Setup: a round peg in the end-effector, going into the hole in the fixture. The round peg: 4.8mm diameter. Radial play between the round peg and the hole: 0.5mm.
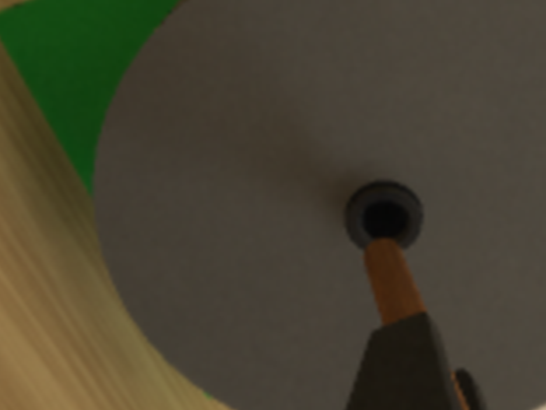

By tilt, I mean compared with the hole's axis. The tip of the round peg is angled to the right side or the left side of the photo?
It is angled to the left side.

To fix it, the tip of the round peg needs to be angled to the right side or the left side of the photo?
It needs to be angled to the right side.

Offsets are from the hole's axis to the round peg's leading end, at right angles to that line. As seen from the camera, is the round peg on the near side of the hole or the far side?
far

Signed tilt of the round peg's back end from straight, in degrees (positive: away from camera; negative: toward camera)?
-8°

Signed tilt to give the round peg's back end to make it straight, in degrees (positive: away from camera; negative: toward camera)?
+8°
